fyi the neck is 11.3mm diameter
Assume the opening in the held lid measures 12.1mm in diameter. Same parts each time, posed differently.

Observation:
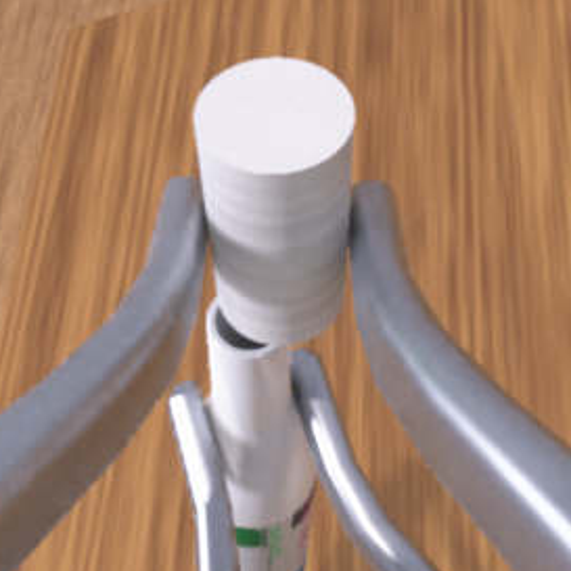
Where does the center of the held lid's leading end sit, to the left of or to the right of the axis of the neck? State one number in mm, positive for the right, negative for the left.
+4
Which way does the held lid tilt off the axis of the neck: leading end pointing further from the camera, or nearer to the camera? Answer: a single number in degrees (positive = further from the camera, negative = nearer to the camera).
0
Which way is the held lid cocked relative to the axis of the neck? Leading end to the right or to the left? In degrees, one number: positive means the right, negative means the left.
+2
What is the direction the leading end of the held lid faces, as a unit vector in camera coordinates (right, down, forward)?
[0.04, 0.68, 0.73]

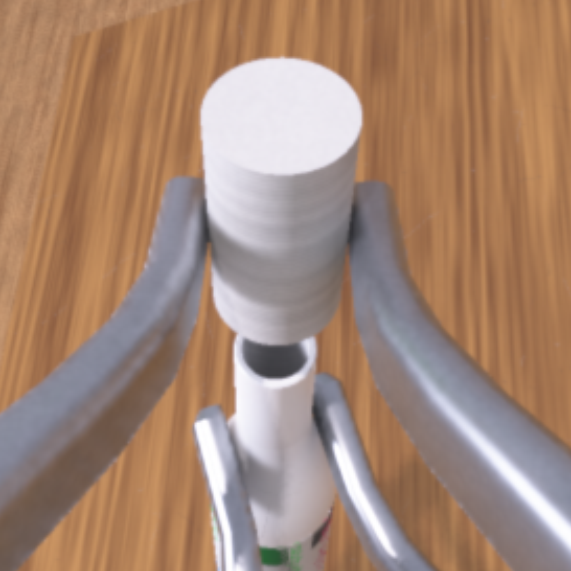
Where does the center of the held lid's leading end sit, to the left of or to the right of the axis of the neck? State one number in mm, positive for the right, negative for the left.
0
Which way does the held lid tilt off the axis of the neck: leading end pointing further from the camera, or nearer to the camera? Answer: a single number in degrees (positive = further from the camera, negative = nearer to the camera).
0
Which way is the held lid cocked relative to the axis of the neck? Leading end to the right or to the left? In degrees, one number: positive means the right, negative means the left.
0
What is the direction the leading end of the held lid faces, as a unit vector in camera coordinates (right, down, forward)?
[0.00, 0.68, 0.73]

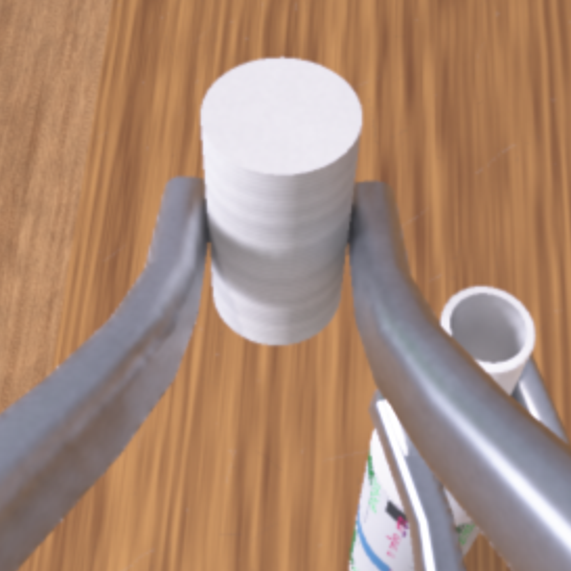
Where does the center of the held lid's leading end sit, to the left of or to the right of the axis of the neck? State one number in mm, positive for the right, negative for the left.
-26
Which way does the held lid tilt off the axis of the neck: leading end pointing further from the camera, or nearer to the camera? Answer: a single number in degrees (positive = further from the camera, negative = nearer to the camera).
-5
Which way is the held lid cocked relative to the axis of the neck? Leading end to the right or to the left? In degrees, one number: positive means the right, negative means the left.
-1
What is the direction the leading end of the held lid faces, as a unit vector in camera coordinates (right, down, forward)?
[0.00, 0.68, 0.73]

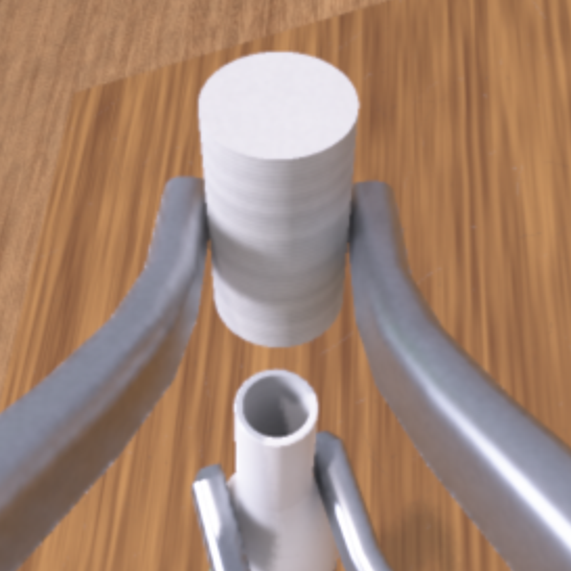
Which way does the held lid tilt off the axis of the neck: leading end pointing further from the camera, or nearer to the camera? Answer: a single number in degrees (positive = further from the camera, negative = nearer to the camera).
0
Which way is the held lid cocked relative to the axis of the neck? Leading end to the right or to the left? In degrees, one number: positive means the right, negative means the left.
+1
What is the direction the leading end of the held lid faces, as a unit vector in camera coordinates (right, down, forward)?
[0.01, 0.72, 0.69]

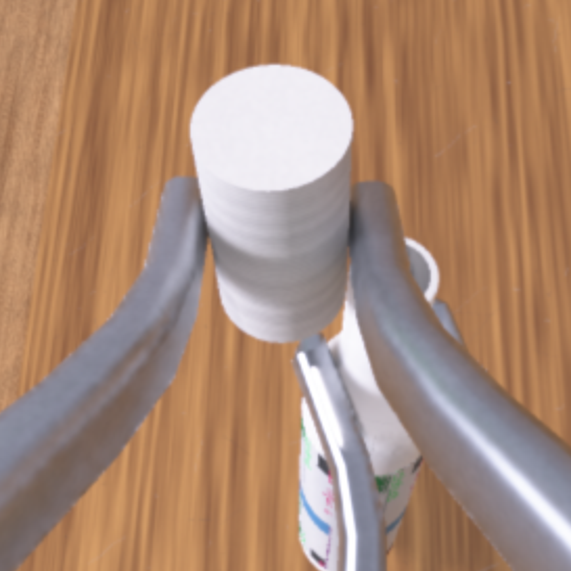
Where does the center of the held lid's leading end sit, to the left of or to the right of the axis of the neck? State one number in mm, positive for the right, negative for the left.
-14
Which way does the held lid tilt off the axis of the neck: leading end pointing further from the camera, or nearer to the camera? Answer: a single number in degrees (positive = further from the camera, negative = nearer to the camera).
-1
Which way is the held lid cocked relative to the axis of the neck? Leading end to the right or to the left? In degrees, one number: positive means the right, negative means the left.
+2
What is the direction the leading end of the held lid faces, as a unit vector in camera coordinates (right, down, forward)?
[0.06, 0.63, 0.77]
